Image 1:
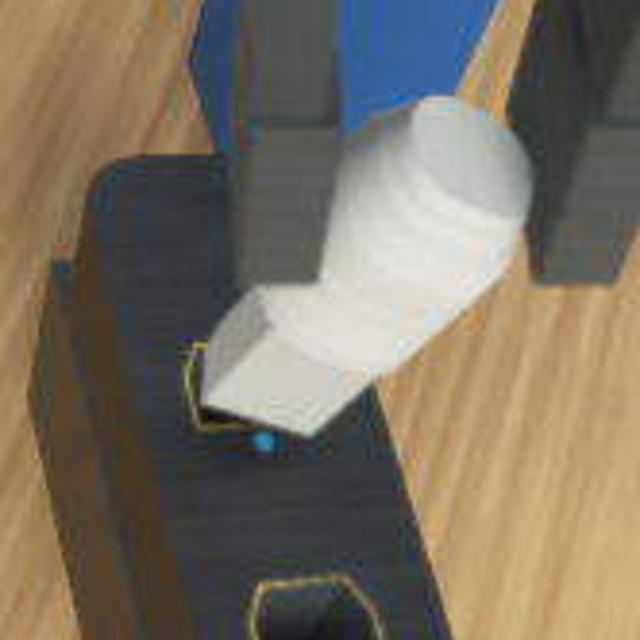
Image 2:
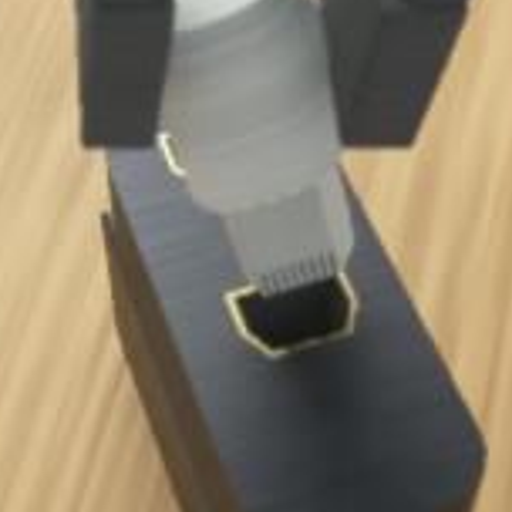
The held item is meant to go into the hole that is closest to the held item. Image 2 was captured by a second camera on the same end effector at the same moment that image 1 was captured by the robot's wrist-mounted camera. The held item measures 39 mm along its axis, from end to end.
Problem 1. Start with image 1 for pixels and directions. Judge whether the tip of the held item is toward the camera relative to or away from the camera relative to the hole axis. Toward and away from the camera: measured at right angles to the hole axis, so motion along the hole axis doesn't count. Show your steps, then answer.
Image 1: tip at (256, 378), hole at (247, 383)
Image 2: tip at (298, 256), hole at (296, 311)
Let g be the gap along the axis, d the offset away from image 1's camera, and s the offset to the right in image 1
s ≈ 0.8 mm
In image 1 it looks 0.9 mm out along the axis: 0.65 g + 0.76 d = 0.9
In image 2 it looks 6.9 mm out along the axis: 0.66 g - 0.74 d + 0.14 s = 6.9
Solving: g = 5.9 mm, d = -3.9 mm
Answer: toward
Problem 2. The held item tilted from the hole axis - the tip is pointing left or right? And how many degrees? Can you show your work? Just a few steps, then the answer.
Tip at (256, 378)
30 mm back along its center line: (414, 217)
If it were straight, that would be at (340, 174)
The difference has a component of 85.4 px right
At about 10.45 px/mm, that's 85.4 / 10.45 = 8.2 mm
Its top leans asin(8.2 / 30) = 16° that way, so its tip points left
Answer: left, 16°
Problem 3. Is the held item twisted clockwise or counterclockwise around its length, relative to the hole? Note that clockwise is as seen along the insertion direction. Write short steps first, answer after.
Across its tip, its midline runs from (202, 360) to (308, 395)
Matched to the hole, that would run from (203, 373) to (307, 382)
So it's rolled about 13° clockwise
Answer: clockwise
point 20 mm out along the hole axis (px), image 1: (295, 263)
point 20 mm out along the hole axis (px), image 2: (302, 195)
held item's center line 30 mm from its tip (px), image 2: (235, 59)
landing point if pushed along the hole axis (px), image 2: (296, 288)
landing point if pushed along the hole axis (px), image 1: (243, 410)
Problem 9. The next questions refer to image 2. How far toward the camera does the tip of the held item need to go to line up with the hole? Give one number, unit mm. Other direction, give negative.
4.0
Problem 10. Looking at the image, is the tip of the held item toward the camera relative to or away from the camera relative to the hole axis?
away
